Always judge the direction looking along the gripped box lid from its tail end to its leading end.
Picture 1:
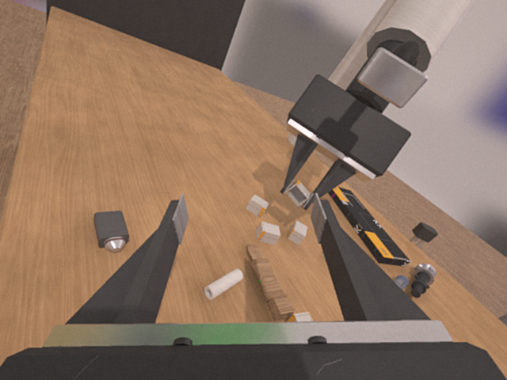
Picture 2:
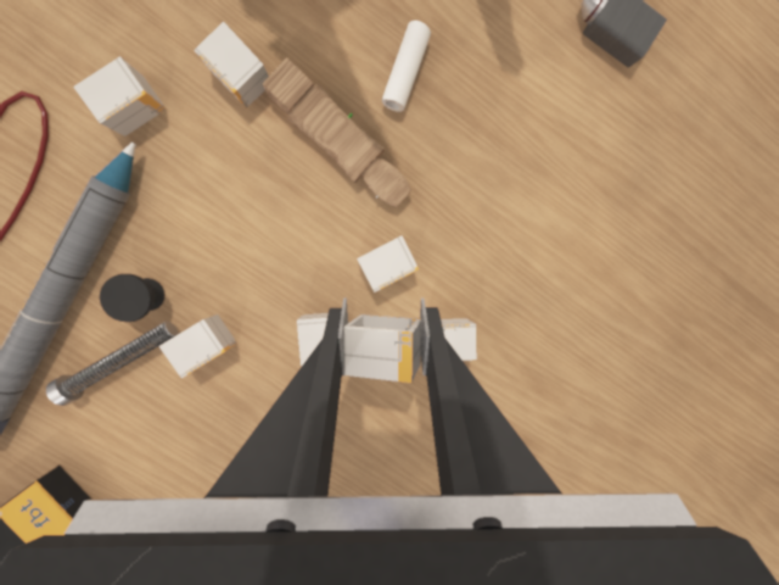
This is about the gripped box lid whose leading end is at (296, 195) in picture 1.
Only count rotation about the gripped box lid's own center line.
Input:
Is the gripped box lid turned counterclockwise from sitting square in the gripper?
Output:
yes

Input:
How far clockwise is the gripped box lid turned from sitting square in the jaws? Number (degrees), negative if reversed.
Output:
-16
